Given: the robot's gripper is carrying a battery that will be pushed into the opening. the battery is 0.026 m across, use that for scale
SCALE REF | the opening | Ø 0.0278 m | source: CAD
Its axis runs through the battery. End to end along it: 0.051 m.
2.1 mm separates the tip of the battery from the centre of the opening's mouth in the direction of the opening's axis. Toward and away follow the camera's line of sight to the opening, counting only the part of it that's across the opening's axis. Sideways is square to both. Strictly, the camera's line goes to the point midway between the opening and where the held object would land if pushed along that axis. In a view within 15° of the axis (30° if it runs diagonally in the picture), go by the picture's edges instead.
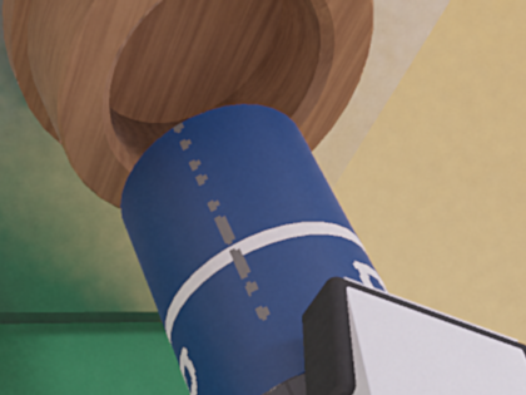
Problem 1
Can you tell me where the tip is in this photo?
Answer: [212, 184]
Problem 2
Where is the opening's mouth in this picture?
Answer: [220, 88]
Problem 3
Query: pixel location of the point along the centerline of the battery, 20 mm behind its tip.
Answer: [266, 300]
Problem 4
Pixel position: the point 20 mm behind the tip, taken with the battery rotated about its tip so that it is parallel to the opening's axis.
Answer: [272, 292]
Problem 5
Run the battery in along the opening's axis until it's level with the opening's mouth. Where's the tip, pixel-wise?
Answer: [206, 173]
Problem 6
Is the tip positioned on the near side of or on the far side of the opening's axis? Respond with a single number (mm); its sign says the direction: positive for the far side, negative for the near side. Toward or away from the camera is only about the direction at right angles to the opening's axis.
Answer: 10.9
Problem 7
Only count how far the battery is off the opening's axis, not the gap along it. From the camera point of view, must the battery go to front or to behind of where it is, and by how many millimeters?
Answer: To front, 10.9 mm
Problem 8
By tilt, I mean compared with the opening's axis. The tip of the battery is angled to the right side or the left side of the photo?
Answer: It is angled to the right side.
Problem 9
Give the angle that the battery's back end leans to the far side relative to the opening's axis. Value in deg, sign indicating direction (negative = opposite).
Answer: 2.6
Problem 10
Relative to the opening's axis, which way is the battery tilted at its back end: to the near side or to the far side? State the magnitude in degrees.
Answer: 2.6 degrees to the far side
